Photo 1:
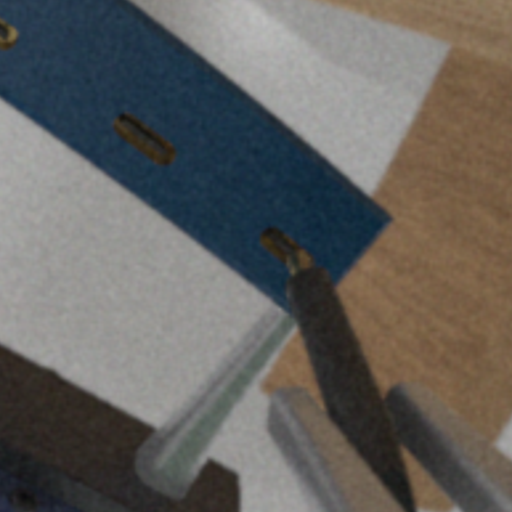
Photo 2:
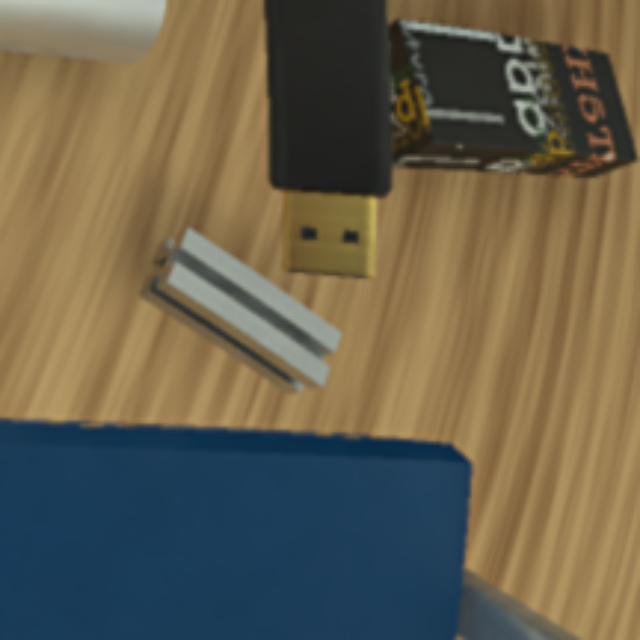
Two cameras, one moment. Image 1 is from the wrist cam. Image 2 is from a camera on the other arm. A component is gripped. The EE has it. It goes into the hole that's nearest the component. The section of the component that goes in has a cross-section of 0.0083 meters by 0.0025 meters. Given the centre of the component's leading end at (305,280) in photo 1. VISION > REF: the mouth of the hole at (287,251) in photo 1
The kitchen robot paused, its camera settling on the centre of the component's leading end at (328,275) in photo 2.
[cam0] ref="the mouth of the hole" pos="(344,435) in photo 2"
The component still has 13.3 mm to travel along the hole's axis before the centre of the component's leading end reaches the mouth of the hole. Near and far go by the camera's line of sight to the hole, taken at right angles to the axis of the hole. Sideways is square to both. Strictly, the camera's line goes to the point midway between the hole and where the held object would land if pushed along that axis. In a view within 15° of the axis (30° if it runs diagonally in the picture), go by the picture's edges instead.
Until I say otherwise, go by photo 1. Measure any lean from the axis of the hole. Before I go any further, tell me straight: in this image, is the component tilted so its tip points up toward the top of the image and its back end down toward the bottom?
Yes

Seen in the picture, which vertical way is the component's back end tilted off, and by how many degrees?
Down, 5.5°

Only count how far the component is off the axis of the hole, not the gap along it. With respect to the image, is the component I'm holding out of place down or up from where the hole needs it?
up

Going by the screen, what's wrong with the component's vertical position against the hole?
It's high

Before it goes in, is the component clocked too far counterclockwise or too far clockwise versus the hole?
clockwise

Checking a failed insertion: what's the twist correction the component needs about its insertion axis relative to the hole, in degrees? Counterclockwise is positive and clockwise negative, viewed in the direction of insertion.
28.4°

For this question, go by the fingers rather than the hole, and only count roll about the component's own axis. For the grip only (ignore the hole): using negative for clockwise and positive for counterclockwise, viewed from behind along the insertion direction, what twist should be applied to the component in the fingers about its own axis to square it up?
-25.8°

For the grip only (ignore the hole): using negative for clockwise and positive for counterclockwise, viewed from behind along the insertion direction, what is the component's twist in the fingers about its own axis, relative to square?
25.8°

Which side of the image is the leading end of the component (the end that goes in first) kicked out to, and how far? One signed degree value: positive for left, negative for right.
-4.1°

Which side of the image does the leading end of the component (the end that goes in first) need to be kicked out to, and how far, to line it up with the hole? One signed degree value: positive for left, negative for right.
4.1°
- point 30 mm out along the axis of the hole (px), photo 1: (360,353)
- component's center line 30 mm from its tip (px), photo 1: (363,434)
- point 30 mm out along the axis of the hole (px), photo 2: (337,85)
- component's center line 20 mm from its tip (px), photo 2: (327,40)
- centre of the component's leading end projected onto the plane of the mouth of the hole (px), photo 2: (325,434)
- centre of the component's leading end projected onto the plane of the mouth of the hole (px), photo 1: (277,242)

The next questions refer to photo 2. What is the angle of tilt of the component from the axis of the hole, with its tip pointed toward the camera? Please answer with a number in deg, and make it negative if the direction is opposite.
-6.1
